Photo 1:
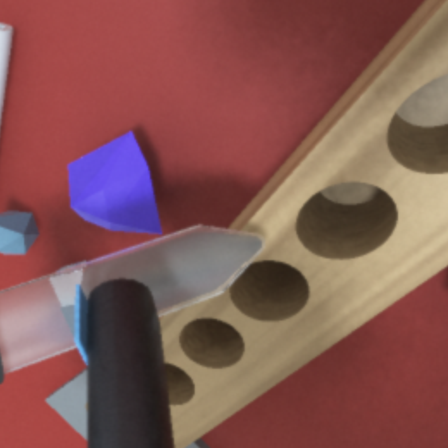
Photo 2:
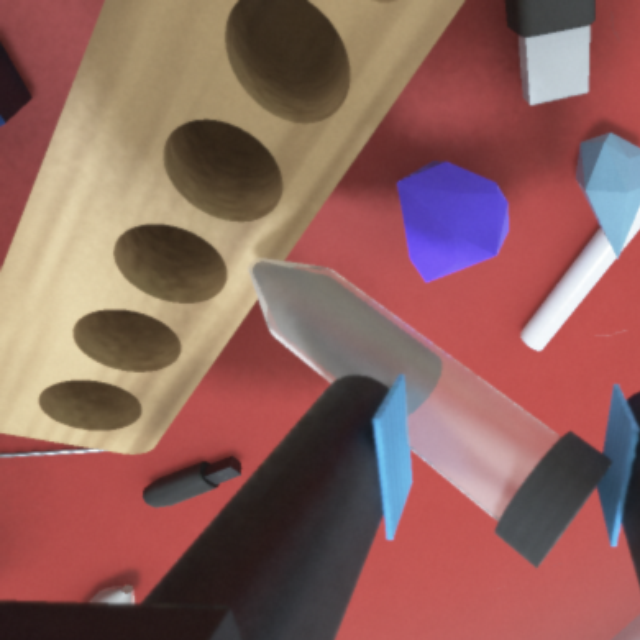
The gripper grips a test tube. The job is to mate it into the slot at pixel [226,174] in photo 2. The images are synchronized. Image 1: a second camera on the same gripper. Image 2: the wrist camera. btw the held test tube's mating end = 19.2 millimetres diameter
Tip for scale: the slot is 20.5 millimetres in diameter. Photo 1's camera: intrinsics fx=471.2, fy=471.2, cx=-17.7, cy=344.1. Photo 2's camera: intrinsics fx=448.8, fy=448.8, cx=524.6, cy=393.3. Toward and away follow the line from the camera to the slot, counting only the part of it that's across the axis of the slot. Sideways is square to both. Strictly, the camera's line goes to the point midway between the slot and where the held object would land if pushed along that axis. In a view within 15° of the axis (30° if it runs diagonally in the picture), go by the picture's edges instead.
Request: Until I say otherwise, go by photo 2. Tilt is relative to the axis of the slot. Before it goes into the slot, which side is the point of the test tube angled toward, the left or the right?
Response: It's angled toward the left.
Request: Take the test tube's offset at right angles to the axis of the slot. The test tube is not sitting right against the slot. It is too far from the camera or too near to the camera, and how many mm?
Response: Too far from the camera, by 16.6 mm.
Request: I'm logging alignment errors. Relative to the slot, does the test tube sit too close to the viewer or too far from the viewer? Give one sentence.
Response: It sits too far from the viewer.
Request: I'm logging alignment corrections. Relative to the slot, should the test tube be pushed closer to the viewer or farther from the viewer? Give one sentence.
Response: It should be pushed closer to the viewer.
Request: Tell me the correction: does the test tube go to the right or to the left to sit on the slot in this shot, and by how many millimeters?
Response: To the left, 7.8 millimeters
